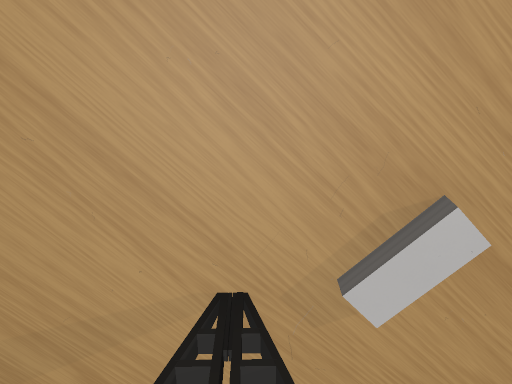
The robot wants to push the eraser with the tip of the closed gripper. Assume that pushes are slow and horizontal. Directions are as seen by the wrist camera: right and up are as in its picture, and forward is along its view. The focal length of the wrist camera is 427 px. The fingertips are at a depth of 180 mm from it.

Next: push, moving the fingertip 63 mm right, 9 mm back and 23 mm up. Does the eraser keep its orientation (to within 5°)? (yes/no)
yes

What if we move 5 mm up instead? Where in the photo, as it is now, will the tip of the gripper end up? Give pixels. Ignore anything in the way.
[232, 285]
